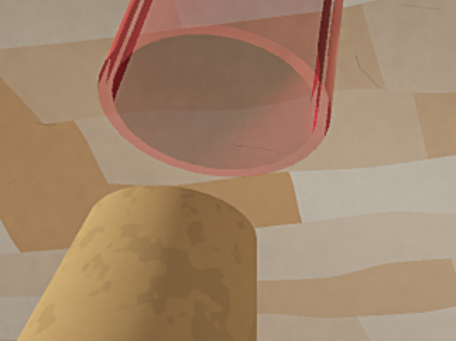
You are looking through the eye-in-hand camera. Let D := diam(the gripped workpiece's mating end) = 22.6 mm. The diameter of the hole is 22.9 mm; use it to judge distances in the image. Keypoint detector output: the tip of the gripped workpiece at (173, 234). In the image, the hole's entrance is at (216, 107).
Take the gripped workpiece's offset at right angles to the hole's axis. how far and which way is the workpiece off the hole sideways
1.0 mm left
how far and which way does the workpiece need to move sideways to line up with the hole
1.0 mm right
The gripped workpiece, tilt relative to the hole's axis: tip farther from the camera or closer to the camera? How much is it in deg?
0°
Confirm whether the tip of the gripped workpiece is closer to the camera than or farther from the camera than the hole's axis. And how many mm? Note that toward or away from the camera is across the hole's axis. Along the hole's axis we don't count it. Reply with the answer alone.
Farther, 6.3 mm
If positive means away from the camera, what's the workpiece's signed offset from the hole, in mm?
+6.3 mm
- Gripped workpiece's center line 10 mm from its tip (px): (149, 326)
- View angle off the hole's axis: 50°
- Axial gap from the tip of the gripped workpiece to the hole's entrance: 12.7 mm
